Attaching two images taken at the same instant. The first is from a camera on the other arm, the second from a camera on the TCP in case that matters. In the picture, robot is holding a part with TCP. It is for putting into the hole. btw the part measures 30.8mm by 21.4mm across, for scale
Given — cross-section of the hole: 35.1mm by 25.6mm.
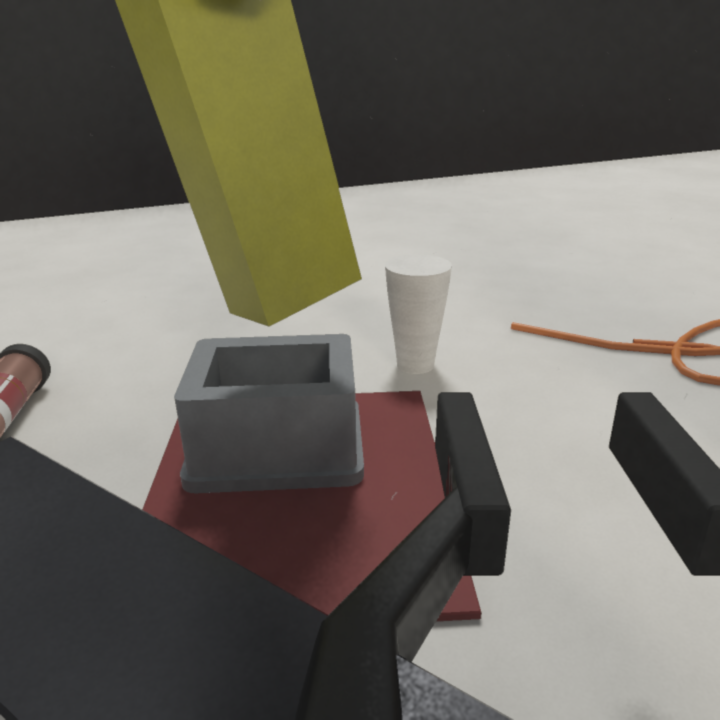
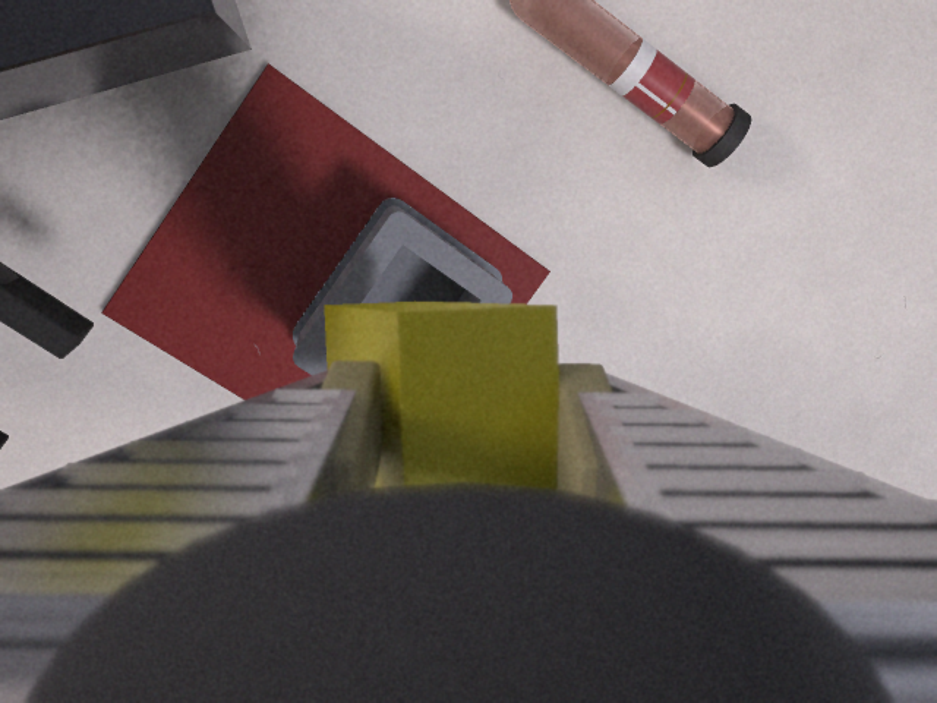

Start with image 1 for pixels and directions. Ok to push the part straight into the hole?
Not yet. Tilt the part's rear end 13° right and 2° toward the camera, pivoting on its tip. Twist it 36° clockwise, as seen from its rear end. Move the part 8.7 mm left and 5.0 mm away from the camera. Then slide it straight in.
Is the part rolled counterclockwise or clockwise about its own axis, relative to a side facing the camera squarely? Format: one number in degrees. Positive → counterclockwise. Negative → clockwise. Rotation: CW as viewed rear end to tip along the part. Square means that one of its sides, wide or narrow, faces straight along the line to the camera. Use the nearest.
+28
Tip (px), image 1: (295, 296)
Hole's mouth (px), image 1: (269, 363)
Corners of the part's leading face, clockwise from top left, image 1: (229, 313), (318, 271), (362, 279), (269, 327)
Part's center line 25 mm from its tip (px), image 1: (268, 207)
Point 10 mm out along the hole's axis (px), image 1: (267, 332)
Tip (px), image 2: (372, 368)
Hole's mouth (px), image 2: (404, 326)
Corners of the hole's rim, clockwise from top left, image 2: (402, 244), (481, 300), (405, 405), (325, 353)
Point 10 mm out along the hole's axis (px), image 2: (406, 335)
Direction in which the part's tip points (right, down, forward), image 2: [-0.29, -0.04, 0.96]
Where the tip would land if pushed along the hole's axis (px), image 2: (371, 345)
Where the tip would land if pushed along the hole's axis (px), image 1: (300, 369)
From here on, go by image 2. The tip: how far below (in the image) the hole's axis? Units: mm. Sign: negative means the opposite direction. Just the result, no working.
+4.9
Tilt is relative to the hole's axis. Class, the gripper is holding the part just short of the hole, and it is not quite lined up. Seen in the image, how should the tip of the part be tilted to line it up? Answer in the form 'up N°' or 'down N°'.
up 10°
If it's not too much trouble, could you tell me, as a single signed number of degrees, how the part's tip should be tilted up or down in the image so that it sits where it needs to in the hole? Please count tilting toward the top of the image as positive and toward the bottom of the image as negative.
+10°
